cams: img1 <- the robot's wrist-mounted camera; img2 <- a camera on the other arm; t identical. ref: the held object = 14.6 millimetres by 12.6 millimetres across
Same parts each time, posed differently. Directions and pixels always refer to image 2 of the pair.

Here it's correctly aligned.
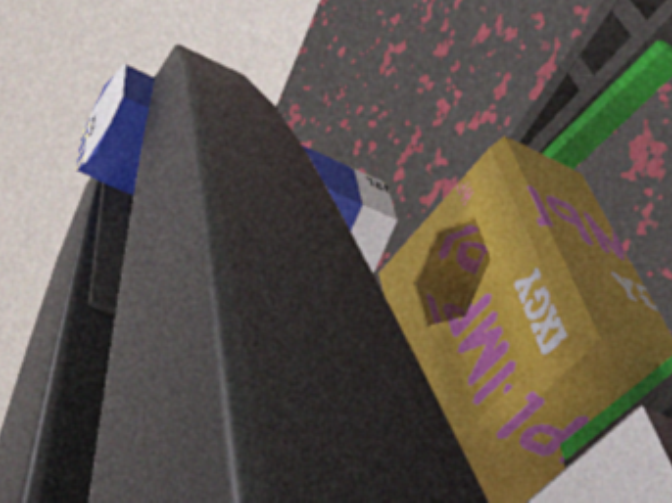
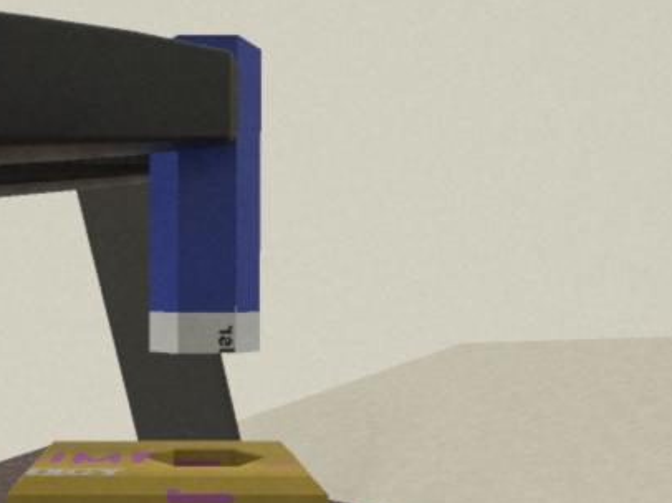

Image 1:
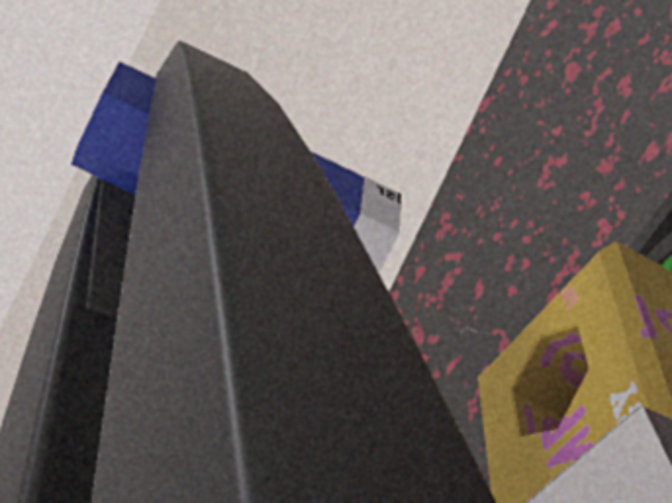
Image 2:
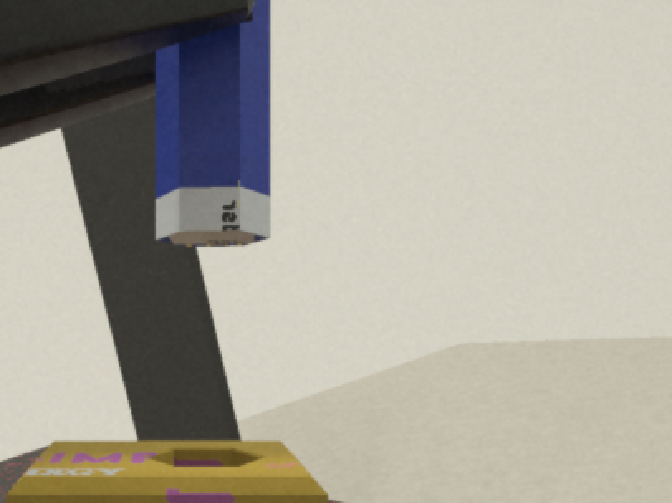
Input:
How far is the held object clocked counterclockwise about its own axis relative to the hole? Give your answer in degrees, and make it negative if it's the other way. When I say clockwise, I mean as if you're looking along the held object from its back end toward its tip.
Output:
-6.4
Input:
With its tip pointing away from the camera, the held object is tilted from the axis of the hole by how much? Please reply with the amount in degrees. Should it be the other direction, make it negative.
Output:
-4.4
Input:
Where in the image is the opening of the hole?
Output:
(204, 456)
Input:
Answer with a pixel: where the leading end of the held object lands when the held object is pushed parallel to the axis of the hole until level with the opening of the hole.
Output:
(212, 462)
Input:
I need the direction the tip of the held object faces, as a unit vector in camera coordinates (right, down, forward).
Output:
[0.00, 1.00, -0.01]
